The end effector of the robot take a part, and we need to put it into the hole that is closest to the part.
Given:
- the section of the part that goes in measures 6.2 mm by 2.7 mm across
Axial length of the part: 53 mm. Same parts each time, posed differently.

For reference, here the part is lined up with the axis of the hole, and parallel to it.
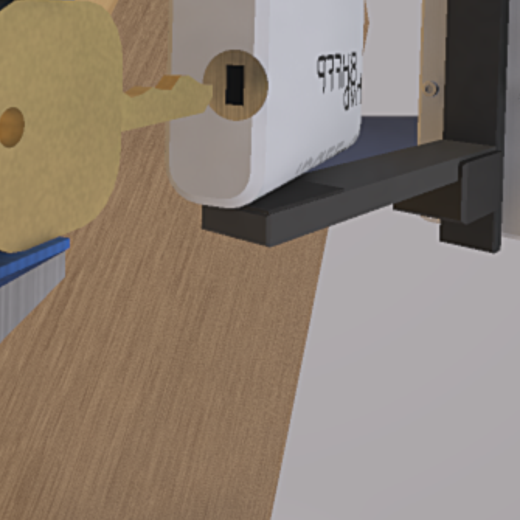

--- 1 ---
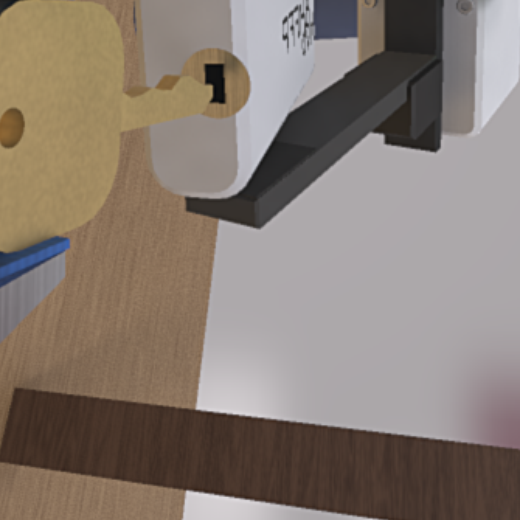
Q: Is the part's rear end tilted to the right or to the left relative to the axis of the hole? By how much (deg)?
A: 9° left
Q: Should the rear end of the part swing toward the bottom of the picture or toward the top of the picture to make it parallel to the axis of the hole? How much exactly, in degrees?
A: 12° down
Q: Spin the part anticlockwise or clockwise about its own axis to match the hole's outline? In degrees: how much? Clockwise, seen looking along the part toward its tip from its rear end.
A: 2° anticlockwise
